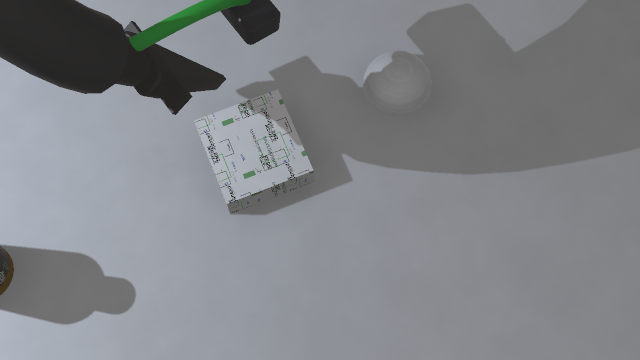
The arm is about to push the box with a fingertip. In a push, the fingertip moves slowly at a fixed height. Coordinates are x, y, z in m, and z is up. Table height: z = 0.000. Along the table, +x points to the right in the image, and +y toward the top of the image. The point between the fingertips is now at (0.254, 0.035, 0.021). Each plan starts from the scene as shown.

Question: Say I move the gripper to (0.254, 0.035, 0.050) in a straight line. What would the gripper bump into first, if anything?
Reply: Nothing

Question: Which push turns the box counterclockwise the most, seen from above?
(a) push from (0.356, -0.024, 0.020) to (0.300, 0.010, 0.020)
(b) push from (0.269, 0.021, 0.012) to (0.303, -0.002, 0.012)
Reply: (a)

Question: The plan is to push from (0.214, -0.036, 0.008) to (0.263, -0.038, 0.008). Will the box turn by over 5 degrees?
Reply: No

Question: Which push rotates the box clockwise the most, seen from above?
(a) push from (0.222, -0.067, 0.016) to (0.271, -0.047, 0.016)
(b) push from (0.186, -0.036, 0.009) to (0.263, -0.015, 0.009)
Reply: (b)

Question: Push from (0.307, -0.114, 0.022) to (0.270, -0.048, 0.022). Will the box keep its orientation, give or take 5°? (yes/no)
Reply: no
